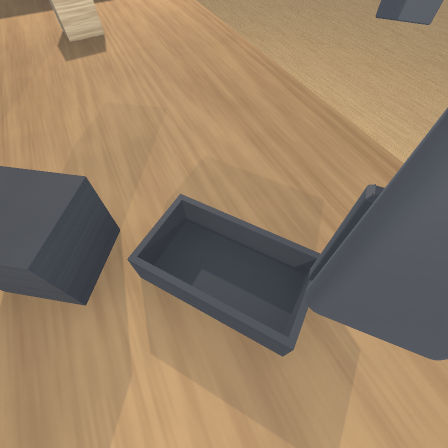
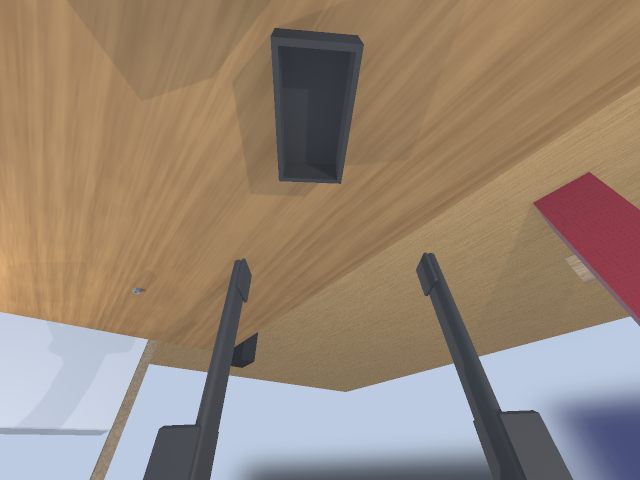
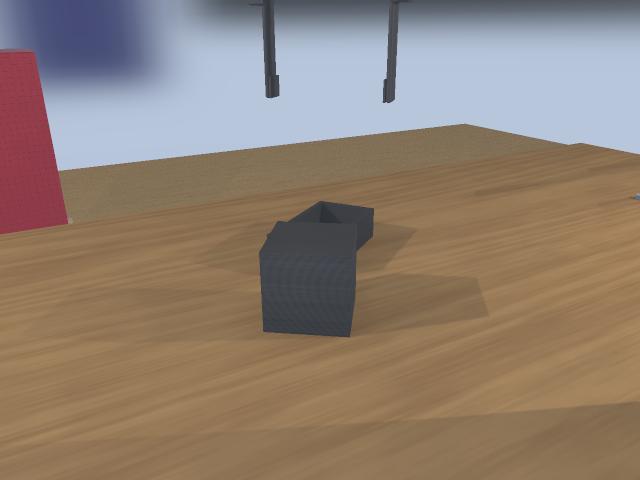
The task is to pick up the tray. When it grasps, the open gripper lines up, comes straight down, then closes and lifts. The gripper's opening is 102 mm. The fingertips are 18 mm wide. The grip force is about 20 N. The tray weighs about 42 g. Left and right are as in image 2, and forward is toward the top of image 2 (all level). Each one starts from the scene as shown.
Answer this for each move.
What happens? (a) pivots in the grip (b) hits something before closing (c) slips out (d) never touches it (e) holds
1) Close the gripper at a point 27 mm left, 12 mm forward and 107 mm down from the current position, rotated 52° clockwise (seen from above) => c
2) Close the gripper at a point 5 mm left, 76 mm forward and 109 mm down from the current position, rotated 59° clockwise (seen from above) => b
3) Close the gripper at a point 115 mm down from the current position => e
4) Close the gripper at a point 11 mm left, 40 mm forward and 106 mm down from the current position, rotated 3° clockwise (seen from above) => e
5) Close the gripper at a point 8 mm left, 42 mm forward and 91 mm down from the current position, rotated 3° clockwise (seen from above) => d
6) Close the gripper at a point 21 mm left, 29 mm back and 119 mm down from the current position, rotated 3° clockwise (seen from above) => d
